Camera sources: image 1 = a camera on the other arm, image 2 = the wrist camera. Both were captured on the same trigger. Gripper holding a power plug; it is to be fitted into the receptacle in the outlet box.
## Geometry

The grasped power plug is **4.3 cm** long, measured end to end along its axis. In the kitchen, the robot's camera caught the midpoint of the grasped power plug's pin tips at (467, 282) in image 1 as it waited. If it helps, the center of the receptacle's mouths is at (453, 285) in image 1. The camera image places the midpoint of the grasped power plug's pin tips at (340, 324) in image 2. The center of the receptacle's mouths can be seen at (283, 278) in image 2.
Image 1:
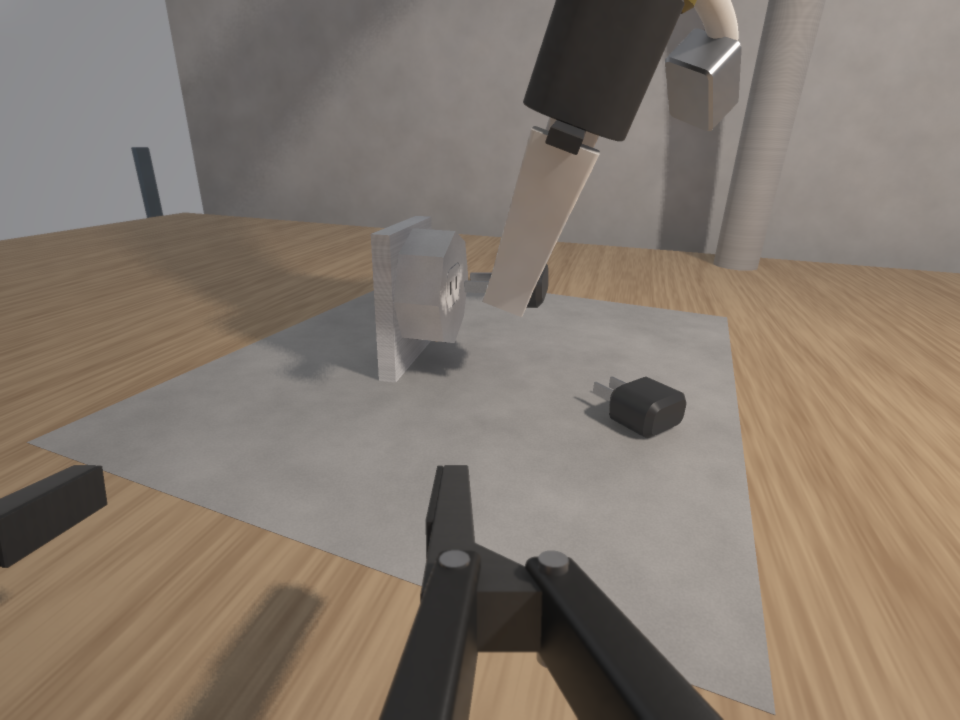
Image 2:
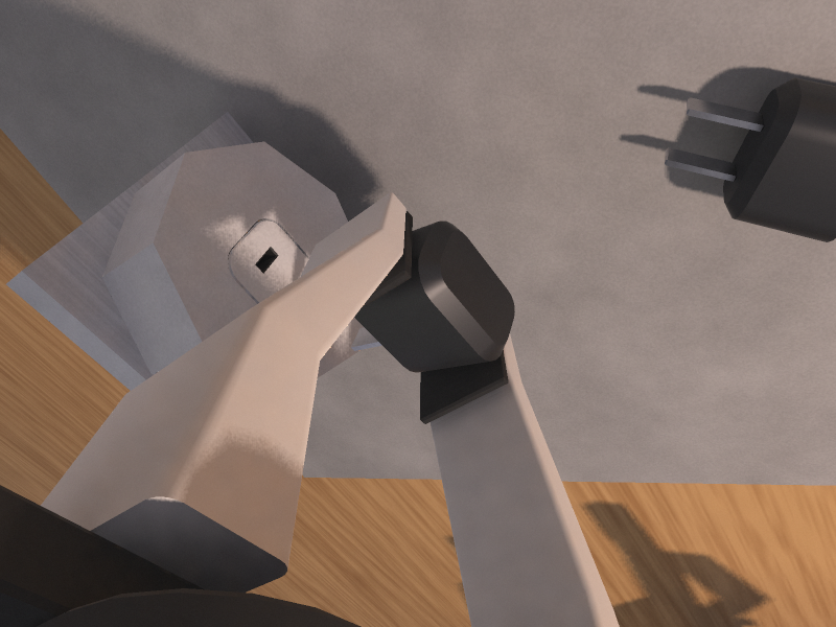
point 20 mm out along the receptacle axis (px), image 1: (486, 288)
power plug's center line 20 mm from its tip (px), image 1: (503, 282)
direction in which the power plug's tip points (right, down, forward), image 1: [-0.97, -0.05, 0.25]
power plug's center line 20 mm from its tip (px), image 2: (398, 309)
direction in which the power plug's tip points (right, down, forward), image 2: [-0.75, 0.18, 0.64]
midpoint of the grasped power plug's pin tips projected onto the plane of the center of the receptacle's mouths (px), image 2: (309, 335)
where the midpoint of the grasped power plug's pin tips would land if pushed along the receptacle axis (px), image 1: (446, 280)

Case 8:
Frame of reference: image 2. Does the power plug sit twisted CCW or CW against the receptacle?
It sits twisted 7° CCW.

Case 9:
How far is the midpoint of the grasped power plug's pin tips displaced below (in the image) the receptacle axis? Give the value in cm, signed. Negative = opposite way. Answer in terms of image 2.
1.64

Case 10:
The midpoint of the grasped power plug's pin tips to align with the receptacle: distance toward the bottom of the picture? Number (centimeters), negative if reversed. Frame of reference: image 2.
-1.64

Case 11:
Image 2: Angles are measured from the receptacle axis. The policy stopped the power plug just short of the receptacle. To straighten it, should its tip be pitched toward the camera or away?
Its tip should be pitched toward the camera.
